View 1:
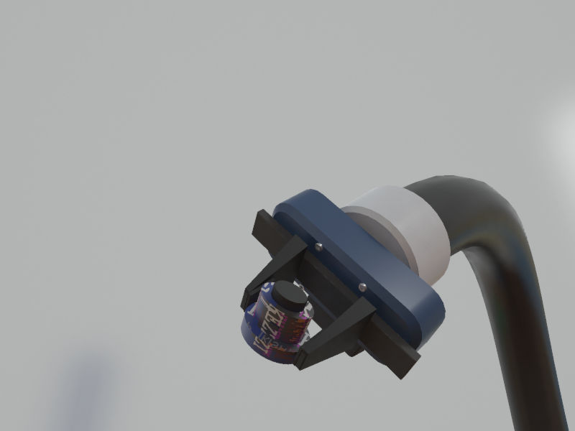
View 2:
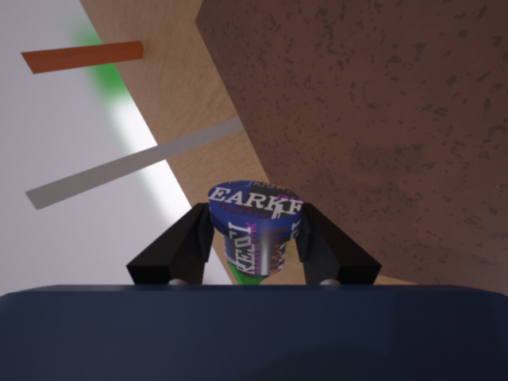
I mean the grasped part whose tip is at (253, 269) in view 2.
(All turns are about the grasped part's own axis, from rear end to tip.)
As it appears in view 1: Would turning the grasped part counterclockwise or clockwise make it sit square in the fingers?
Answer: clockwise

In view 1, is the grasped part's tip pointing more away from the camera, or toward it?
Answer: toward

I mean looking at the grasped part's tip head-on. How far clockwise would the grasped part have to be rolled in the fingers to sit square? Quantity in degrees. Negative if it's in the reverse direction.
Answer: 17.0

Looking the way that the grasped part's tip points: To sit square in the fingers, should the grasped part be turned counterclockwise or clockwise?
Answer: counterclockwise

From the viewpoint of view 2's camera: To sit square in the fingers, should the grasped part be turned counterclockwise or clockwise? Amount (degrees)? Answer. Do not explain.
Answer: counterclockwise, 17.0 degrees
